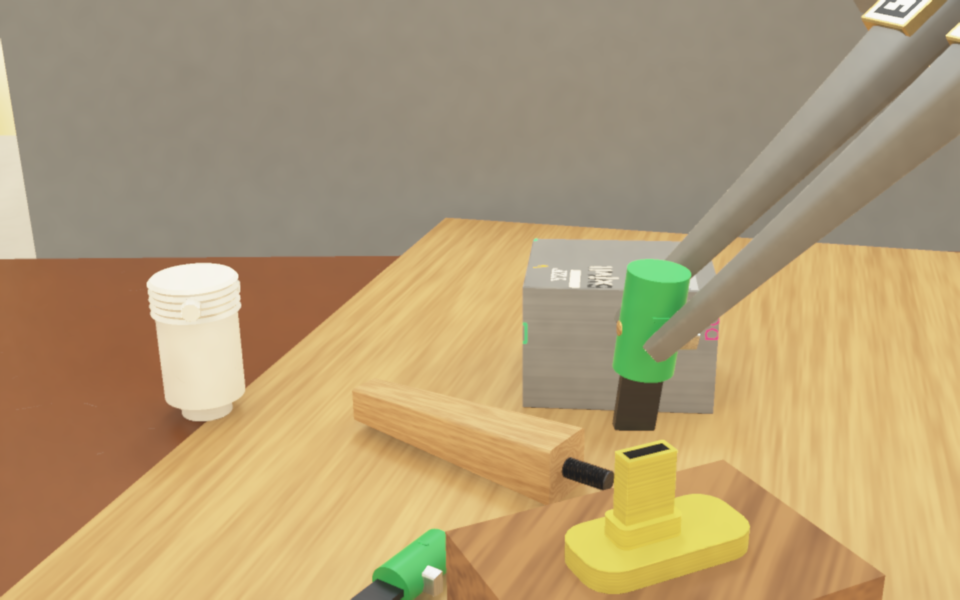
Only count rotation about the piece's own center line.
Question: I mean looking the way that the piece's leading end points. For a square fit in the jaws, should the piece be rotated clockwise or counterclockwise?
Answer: counterclockwise
